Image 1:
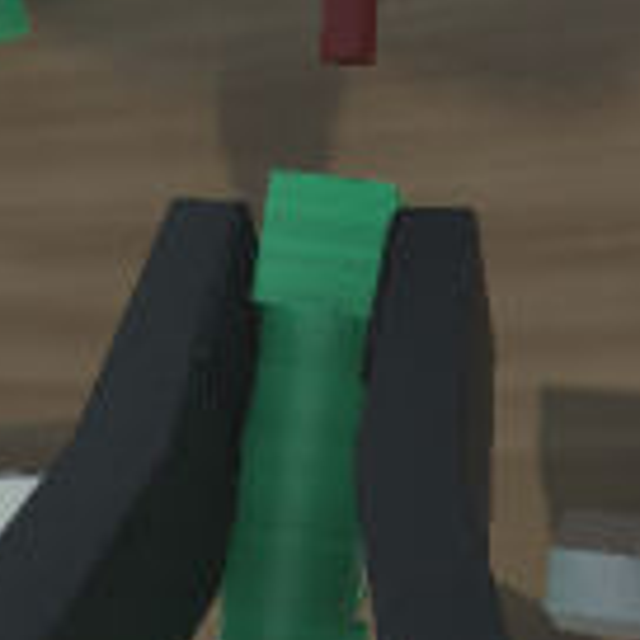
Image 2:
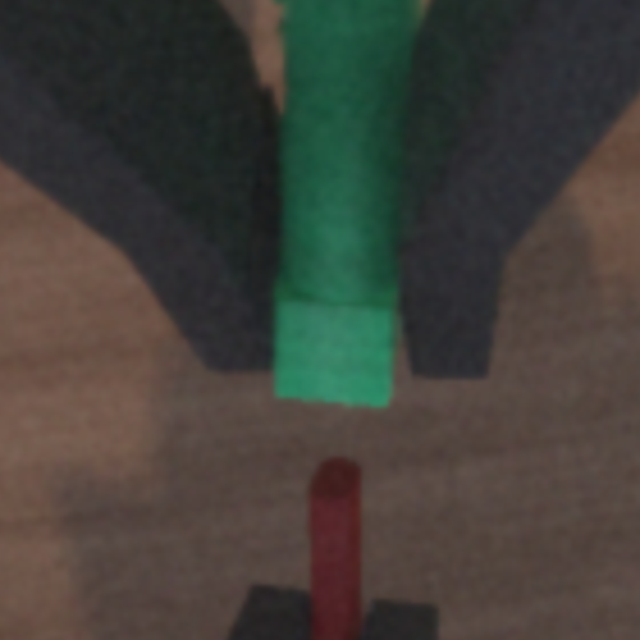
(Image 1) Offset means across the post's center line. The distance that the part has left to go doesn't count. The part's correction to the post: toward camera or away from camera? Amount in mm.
Toward camera, 4.3 mm.
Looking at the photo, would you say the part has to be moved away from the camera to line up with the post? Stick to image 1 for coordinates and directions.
No
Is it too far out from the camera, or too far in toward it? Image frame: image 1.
Too far out from the camera, 4.3 mm.
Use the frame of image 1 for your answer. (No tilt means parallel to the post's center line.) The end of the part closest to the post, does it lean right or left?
It leans right.
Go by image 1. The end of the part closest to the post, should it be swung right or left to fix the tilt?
It should be swung left.
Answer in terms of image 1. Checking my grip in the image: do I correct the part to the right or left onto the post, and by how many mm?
Left, 0.8 mm
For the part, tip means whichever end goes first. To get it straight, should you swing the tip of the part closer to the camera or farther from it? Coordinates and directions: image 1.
closer
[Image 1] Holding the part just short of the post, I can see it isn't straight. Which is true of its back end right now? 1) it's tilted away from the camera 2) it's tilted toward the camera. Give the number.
2
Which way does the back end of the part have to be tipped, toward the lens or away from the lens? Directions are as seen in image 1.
Away from the lens
